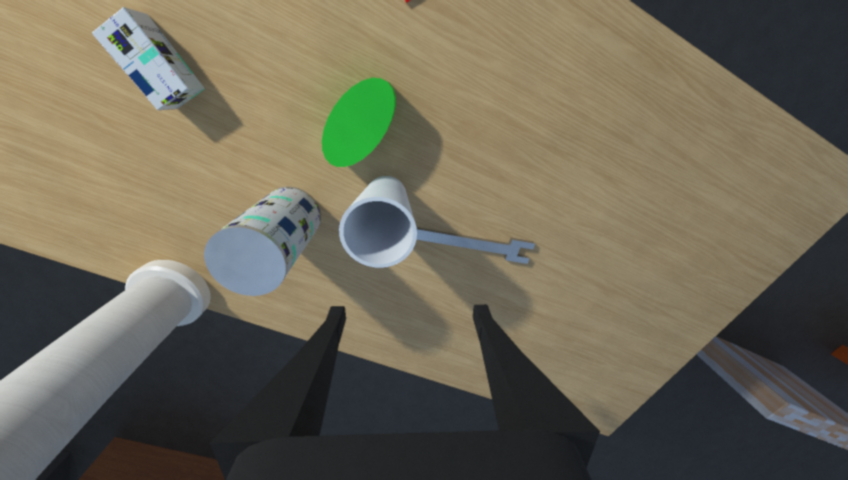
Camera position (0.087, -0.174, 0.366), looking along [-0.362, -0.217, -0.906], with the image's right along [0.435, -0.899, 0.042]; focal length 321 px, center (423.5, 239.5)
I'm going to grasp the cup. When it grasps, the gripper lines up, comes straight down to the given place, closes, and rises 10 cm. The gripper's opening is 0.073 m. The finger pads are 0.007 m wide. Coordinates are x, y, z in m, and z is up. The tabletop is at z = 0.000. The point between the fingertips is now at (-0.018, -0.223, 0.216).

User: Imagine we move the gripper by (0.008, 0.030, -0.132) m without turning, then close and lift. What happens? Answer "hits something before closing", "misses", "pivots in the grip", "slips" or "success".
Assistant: success
